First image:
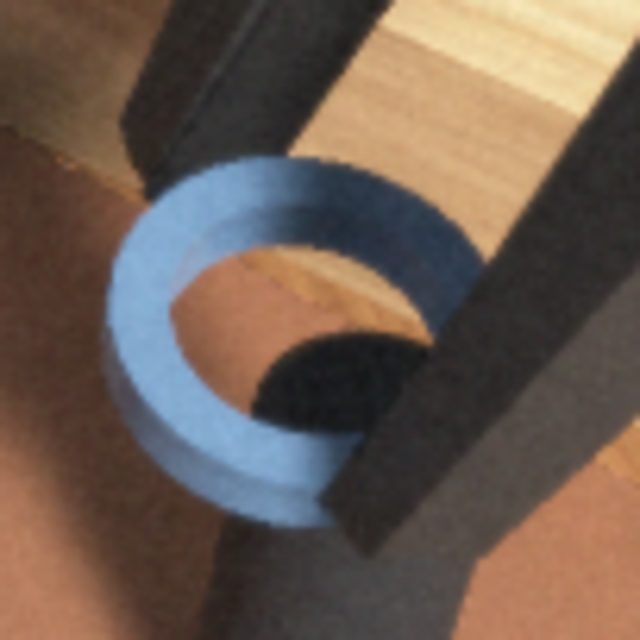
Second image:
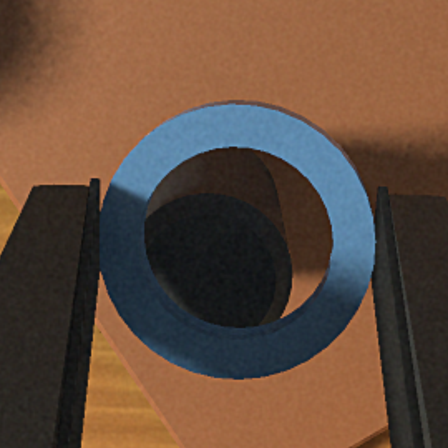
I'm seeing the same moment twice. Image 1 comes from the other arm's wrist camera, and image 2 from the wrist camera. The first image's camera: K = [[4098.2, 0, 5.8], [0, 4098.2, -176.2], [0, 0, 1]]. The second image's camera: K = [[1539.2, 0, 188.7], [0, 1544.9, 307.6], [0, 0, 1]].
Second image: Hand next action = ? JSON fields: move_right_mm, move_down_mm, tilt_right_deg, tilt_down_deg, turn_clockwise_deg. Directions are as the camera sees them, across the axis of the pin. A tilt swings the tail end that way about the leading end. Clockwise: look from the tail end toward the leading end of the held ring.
{"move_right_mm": -3.3, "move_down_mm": 6.5, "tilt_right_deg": 5, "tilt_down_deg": 3, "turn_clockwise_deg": 0}
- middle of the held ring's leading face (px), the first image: (299, 359)
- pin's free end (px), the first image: (385, 412)
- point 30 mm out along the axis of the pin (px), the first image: (462, 136)
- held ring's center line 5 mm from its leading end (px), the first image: (309, 320)
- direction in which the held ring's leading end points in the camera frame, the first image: [-0.10, 0.67, 0.74]
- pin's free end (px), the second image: (207, 281)
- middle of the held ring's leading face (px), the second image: (238, 235)
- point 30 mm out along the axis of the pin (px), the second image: (207, 365)
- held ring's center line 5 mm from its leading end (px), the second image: (235, 243)
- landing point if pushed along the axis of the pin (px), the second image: (237, 225)
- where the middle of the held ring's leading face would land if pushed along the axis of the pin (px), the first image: (288, 400)
